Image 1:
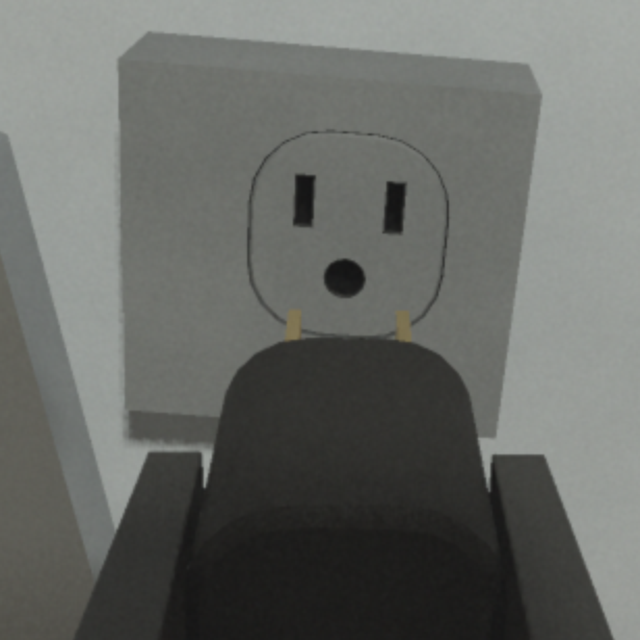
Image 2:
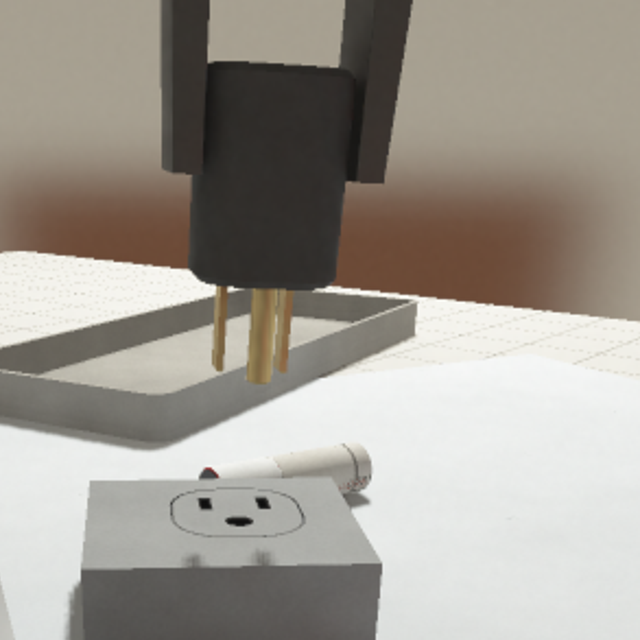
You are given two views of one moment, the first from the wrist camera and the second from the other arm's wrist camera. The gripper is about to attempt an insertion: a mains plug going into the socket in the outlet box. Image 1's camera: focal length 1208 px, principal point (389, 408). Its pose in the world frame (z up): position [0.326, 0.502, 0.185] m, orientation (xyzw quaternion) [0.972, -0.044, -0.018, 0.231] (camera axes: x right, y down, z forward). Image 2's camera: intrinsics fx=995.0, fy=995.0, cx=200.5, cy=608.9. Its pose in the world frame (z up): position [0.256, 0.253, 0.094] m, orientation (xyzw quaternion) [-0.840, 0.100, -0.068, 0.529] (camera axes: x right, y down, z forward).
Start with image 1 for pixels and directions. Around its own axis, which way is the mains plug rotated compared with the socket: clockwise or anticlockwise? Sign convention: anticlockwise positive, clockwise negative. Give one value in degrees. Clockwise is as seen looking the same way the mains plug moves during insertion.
3
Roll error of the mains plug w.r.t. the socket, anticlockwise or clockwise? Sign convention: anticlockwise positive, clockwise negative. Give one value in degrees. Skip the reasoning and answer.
3
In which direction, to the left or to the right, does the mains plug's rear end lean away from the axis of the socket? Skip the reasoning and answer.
Right
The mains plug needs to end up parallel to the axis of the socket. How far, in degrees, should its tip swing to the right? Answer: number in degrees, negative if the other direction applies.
2
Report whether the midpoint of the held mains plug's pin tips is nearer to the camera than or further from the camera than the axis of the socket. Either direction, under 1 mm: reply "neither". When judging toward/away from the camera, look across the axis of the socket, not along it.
Further
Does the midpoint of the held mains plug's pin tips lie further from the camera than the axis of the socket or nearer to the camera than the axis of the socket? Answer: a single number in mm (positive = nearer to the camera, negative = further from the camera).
-6.1
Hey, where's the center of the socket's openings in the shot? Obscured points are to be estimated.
(347, 239)
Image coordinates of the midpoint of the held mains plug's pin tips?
(348, 371)
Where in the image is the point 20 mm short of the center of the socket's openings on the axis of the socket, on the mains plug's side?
(339, 291)
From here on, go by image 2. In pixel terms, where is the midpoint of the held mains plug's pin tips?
(253, 375)
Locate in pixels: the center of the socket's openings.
(236, 511)
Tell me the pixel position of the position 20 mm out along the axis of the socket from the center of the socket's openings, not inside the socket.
(238, 419)
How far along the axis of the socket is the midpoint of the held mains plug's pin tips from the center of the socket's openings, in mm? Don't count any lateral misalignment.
30.5 mm
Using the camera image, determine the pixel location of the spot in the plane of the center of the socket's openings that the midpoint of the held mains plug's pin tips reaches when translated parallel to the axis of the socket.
(248, 521)
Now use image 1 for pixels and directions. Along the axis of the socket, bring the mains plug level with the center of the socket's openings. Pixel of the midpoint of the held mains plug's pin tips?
(357, 281)
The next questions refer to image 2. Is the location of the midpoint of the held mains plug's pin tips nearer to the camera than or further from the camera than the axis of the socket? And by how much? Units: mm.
Nearer, 6.0 mm
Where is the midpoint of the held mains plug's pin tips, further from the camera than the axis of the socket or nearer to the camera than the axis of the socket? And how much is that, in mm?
Nearer, 6.0 mm
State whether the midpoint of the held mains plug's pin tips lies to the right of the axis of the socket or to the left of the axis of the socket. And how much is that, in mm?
Right, 2.7 mm
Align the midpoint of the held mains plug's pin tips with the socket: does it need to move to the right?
No
